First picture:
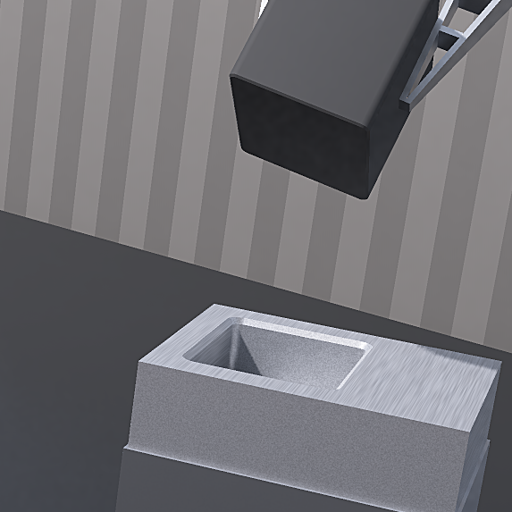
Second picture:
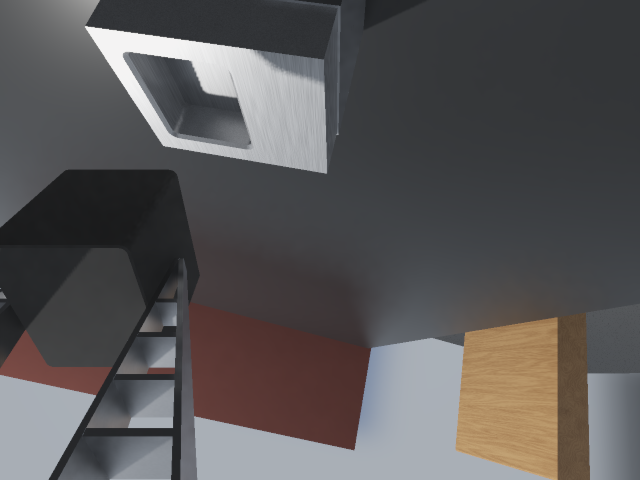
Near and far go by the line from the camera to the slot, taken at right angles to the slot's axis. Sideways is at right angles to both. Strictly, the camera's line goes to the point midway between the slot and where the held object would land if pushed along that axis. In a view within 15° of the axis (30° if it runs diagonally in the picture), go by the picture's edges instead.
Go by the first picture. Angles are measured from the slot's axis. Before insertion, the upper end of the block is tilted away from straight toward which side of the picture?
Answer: Right

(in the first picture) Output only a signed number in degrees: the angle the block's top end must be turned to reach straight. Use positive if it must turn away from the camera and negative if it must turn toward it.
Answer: -30

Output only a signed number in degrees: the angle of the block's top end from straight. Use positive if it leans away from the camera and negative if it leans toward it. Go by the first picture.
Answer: 30

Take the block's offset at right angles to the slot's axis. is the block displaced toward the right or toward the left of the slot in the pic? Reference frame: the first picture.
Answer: toward the left

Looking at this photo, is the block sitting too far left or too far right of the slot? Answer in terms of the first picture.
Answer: It's sitting too far left.

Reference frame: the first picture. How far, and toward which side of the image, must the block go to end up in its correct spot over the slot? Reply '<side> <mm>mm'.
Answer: right 3.4mm
